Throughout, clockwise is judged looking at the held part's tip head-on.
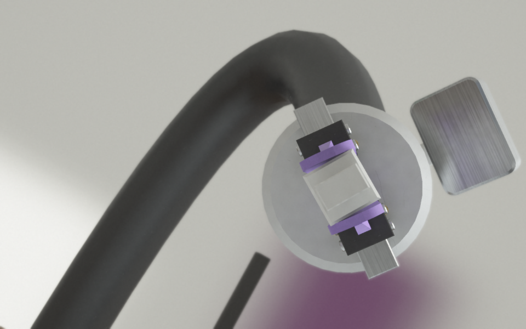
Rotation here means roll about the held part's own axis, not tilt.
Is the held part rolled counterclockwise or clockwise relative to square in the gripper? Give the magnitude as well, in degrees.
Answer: Counterclockwise, 5°
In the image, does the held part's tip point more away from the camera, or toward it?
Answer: Toward
